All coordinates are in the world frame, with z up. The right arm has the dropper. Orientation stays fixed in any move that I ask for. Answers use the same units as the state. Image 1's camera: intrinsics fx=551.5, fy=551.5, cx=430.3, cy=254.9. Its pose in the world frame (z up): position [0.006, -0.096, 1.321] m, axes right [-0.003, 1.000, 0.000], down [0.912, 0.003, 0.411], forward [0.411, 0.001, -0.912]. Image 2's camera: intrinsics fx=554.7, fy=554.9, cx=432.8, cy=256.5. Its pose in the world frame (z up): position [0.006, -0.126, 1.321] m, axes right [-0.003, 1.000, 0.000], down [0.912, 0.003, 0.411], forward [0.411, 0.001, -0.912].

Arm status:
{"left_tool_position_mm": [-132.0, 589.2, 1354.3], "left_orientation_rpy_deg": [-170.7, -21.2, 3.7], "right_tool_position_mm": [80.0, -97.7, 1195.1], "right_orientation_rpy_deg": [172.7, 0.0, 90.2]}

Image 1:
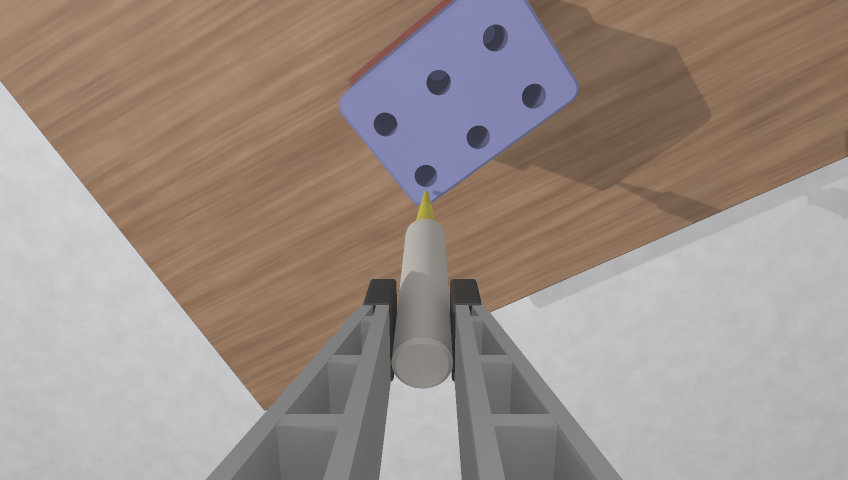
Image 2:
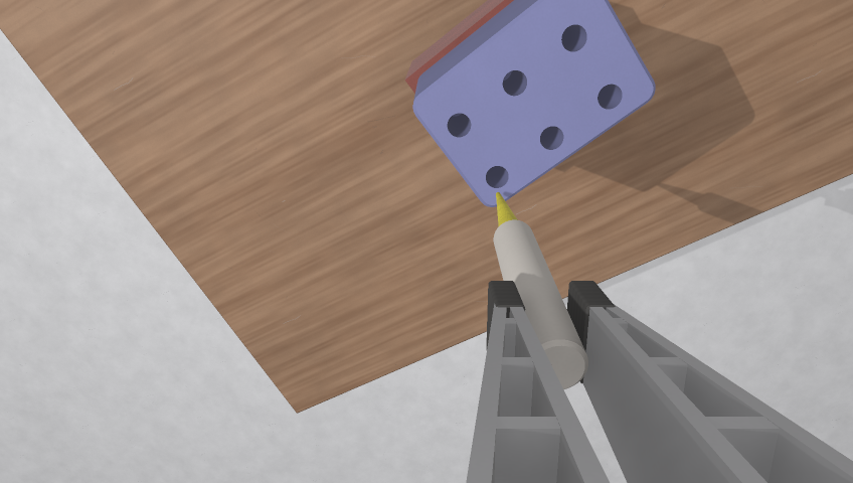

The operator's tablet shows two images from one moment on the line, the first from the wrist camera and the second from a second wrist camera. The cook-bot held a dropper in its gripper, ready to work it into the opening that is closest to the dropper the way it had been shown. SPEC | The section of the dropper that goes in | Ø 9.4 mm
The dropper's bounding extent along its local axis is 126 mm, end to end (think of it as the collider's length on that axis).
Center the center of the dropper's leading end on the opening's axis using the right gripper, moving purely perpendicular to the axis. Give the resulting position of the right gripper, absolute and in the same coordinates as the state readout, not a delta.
[73.9, -97.9, 1195.1]

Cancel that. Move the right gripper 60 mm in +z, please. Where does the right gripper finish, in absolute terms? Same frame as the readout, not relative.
[80.0, -97.7, 1255.1]
